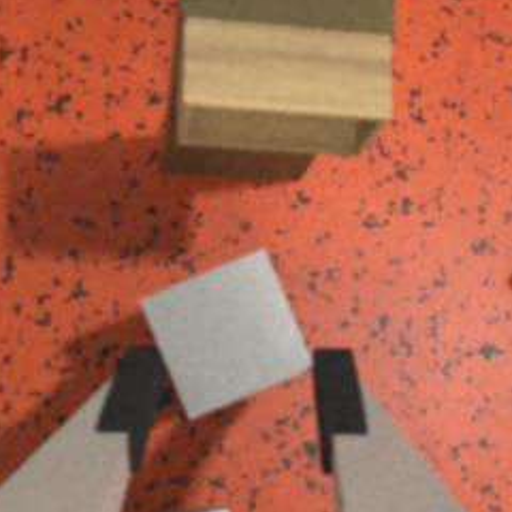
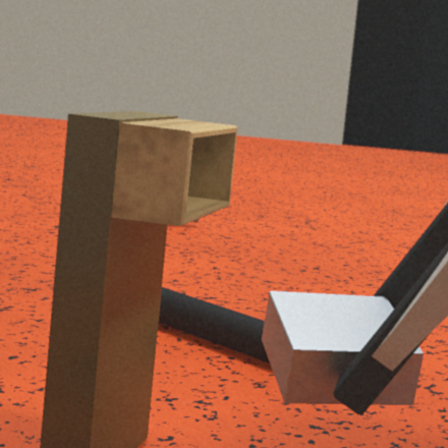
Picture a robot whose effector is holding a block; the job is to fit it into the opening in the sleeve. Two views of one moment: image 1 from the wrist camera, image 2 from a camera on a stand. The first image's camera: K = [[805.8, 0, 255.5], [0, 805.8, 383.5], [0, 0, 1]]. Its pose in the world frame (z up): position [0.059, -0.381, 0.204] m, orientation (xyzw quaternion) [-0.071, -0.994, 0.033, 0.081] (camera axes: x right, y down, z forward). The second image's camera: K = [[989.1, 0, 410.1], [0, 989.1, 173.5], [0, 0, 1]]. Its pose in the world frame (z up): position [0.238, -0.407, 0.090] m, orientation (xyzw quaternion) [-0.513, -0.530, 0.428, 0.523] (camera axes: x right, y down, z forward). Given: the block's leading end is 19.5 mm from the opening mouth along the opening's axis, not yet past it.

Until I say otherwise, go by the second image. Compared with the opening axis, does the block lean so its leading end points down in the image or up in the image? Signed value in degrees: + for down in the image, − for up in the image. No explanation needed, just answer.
4

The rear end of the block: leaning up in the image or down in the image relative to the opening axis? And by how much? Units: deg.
4° up

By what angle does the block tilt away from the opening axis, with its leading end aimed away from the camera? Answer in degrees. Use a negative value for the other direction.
-24

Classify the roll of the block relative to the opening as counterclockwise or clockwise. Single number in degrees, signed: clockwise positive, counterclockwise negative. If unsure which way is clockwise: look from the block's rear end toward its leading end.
-10

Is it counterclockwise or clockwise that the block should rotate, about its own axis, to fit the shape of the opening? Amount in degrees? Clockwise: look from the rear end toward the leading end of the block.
10° clockwise

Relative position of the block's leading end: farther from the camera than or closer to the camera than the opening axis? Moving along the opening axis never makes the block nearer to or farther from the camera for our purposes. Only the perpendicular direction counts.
closer

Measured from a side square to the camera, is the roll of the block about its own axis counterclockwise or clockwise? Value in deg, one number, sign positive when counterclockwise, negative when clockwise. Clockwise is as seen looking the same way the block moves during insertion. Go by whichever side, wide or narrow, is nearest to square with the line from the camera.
26

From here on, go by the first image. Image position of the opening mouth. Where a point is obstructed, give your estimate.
[279, 132]

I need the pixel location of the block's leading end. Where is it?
[203, 276]

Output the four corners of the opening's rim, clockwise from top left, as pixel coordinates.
[191, 106], [381, 121], [354, 154], [184, 143]

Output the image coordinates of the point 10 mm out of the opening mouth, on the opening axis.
[278, 187]

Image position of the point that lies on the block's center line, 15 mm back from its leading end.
[230, 341]

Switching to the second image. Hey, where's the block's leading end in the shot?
[276, 344]

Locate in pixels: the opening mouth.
[212, 172]

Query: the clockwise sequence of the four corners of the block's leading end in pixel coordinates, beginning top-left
[268, 291], [292, 349], [283, 403], [261, 339]

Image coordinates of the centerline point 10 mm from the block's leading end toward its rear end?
[323, 345]

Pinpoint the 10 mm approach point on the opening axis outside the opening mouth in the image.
[258, 178]

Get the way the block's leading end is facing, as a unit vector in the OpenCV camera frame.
[-0.94, -0.09, -0.33]

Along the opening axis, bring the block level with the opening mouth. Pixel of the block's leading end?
[183, 331]

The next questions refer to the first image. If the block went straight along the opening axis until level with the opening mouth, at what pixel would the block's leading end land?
[204, 187]

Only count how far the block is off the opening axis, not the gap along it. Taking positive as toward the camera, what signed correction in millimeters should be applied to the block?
+30.9 mm

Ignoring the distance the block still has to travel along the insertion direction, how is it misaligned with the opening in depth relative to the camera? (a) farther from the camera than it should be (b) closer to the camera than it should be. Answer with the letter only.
a

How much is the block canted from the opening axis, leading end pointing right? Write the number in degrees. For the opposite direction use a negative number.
-23

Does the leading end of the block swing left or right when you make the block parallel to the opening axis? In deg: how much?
23° right
